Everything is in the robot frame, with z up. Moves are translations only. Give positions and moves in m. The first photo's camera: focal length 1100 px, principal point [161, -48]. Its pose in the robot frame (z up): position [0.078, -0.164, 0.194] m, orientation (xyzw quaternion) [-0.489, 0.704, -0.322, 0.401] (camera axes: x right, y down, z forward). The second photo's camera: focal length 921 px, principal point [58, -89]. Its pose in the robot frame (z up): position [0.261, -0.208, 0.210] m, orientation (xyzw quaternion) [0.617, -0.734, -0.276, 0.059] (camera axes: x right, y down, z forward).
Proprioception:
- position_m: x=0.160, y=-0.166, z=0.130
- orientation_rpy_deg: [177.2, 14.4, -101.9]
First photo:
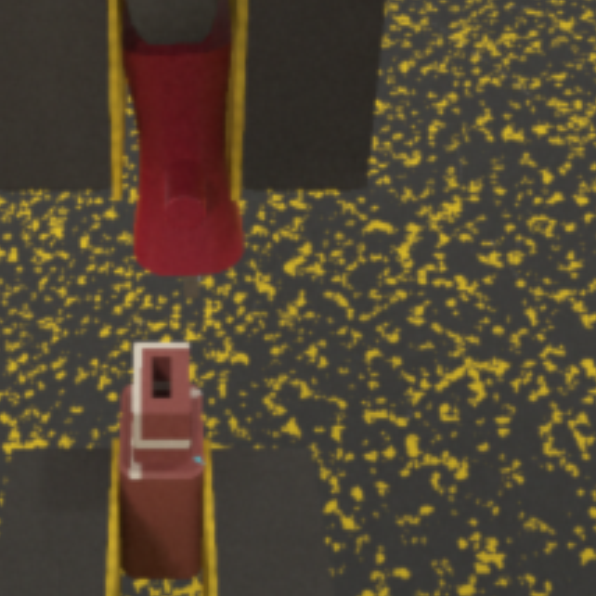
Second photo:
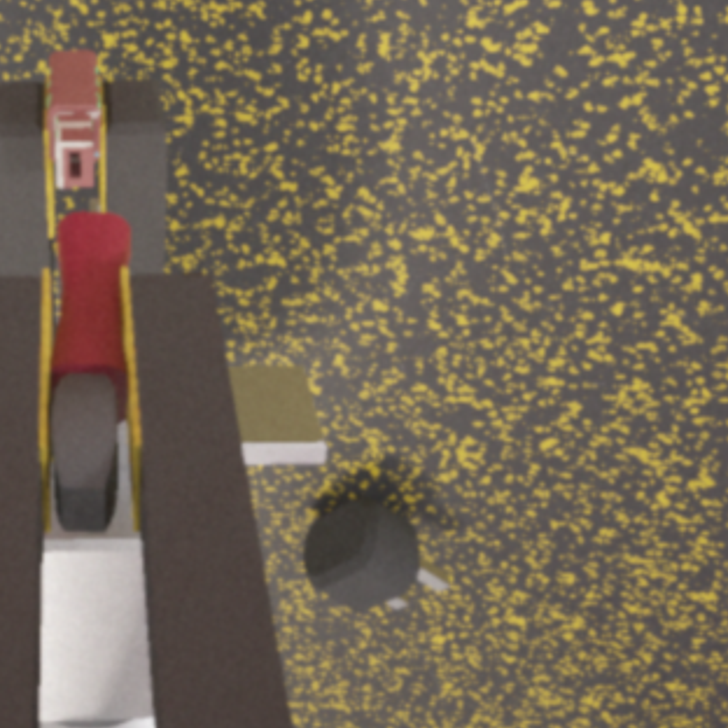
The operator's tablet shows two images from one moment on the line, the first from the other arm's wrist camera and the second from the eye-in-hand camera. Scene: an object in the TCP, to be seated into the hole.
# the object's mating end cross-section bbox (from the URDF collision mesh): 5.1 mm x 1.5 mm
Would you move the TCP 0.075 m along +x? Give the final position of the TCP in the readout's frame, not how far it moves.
x=0.235, y=-0.166, z=0.130
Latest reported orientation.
[177.2, 14.4, -101.9]
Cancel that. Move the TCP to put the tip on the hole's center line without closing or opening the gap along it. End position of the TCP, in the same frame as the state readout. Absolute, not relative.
x=0.159, y=-0.163, z=0.131
